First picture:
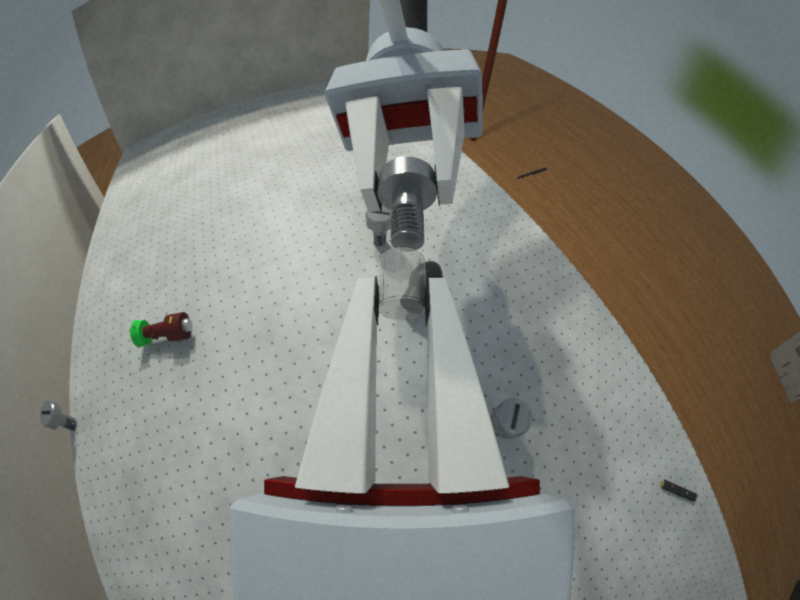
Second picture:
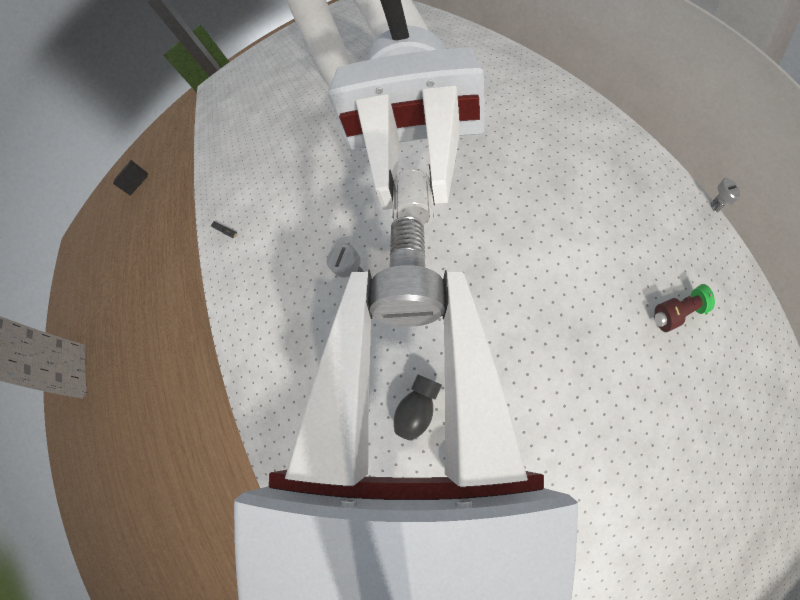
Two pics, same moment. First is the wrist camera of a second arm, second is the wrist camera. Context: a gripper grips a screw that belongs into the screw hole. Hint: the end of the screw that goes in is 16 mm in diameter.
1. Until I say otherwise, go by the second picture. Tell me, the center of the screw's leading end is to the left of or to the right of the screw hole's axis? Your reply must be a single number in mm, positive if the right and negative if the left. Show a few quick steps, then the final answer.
Tip at (407, 225), screw hole at (413, 217)
Gap along the axis ≈ 7.6 mm
Pushed straight in, it lands at (407, 213)
Its miss has a component of 5.8 px to the left
Scale that way ≈ 2.05 px/mm
Offset = 5.8 / 2.05 = 2.8 mm
=> -2.8
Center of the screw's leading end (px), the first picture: (407, 242)
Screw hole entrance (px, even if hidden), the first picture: (402, 260)
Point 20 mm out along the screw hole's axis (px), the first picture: (402, 225)
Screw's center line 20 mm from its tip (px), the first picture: (407, 210)
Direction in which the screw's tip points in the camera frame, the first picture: [-0.01, 0.90, -0.43]
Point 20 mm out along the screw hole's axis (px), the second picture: (414, 250)
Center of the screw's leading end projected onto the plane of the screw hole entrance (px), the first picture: (407, 256)
